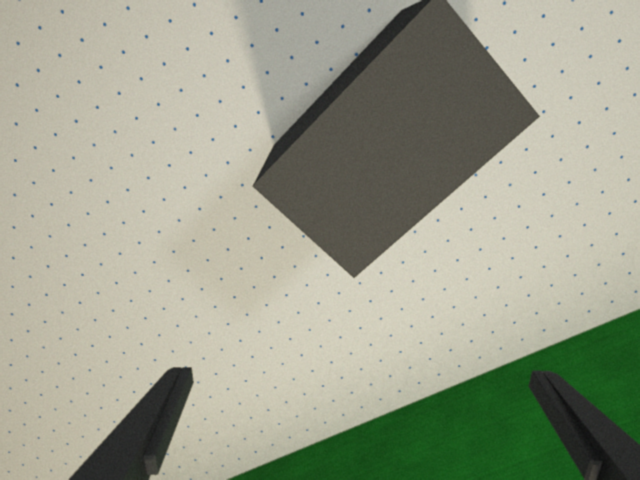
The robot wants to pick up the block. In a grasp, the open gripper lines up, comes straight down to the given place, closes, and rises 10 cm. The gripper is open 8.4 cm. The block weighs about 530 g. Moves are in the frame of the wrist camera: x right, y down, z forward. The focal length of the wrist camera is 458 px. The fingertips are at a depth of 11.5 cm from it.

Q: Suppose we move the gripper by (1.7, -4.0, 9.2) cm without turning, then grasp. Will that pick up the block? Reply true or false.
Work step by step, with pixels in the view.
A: Open fingertips: (287, 225) and (474, 227)
Their height above the table: 8.7 cm
Way in: clear.
The fingers overlap it by 0.3 cm from their tips.
They meet a corner or a slope.
That's too steep for friction to hold.
Answer: false
